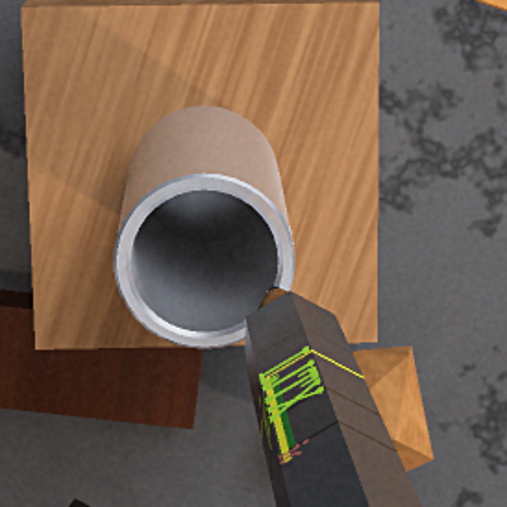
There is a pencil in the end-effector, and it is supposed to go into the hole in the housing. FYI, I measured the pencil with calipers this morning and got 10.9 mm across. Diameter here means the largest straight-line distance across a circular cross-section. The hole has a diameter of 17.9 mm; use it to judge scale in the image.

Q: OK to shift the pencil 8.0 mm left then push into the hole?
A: No. Tilt the pencil's rear end 2.2° left and 2.7° farther from the camera, pivoting on its leading end. Then make that move, and push it straight in.
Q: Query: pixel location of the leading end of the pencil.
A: [273, 290]
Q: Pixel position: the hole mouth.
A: [204, 263]
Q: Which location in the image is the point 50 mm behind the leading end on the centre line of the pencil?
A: [317, 423]
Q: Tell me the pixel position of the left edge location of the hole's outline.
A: [130, 268]
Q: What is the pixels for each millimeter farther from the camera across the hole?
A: 8.0
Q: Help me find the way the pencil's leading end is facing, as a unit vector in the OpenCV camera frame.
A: [-0.08, -0.18, 0.98]
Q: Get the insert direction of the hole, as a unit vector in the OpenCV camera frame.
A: [-0.04, -0.23, 0.97]
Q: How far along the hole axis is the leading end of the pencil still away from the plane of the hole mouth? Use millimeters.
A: 6.4 mm
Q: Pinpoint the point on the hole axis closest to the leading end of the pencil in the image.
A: [204, 277]
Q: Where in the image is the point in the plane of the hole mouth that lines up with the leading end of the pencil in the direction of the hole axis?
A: [271, 275]
